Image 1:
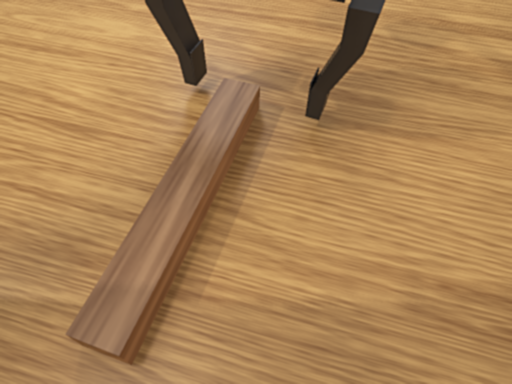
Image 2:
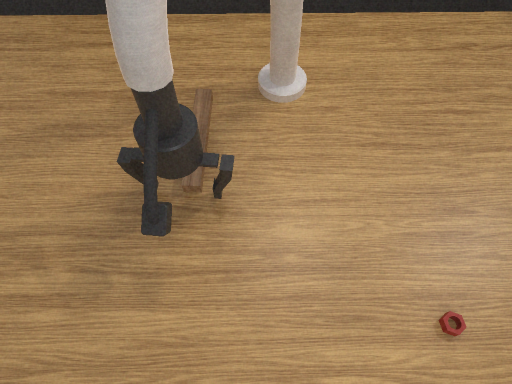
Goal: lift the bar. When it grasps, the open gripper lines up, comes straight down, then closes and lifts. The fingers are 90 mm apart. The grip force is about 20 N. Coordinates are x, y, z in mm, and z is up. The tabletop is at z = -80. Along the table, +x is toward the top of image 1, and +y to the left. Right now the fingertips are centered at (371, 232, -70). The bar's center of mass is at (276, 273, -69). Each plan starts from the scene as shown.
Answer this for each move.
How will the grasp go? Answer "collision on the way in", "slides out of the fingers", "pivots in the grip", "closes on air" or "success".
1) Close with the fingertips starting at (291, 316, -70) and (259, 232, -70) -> success
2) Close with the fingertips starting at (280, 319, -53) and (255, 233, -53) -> closes on air
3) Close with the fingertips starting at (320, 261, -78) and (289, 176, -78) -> collision on the way in
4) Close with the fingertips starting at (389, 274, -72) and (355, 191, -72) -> success
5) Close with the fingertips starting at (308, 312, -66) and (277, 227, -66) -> success
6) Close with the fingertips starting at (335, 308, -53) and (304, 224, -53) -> closes on air
